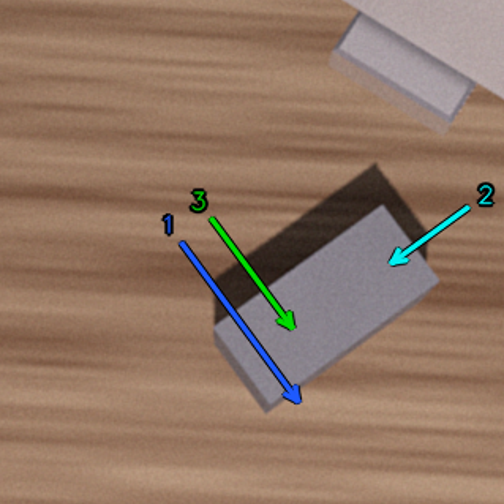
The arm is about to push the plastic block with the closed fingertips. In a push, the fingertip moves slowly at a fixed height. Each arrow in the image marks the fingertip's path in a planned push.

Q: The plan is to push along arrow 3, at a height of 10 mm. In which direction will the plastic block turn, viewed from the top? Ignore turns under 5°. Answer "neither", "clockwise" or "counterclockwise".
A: counterclockwise
